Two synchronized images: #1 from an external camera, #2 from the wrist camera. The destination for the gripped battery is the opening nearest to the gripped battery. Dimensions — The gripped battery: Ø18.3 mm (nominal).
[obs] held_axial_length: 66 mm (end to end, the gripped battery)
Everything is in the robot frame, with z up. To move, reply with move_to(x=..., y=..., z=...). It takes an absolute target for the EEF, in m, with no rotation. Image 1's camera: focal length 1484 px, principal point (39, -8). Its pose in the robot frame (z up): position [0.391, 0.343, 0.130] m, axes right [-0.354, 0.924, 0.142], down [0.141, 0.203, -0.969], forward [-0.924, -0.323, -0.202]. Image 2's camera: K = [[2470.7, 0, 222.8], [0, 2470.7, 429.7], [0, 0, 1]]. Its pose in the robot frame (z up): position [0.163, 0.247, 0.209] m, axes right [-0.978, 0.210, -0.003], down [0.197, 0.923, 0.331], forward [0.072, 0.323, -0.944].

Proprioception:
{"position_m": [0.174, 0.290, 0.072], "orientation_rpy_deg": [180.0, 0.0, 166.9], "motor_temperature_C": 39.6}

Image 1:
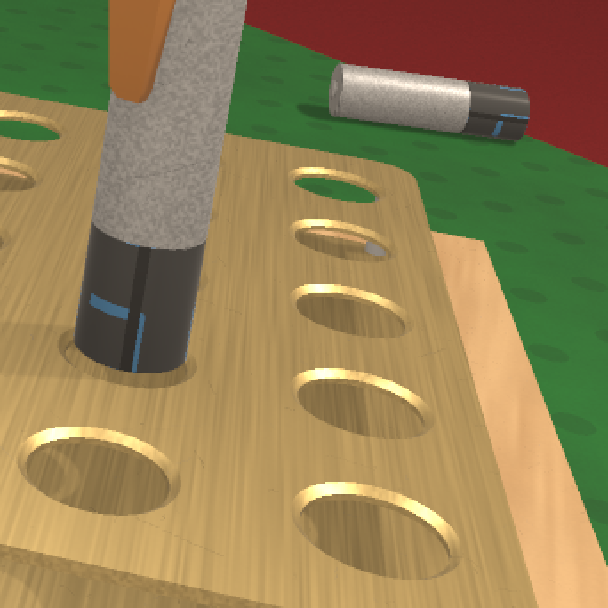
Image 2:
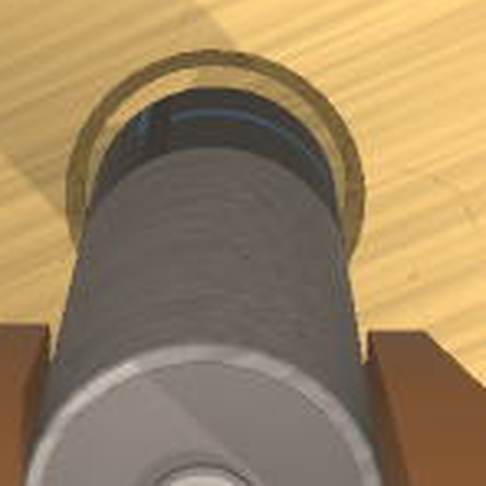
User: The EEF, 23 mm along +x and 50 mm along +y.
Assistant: move_to(x=0.197, y=0.340, z=0.072)
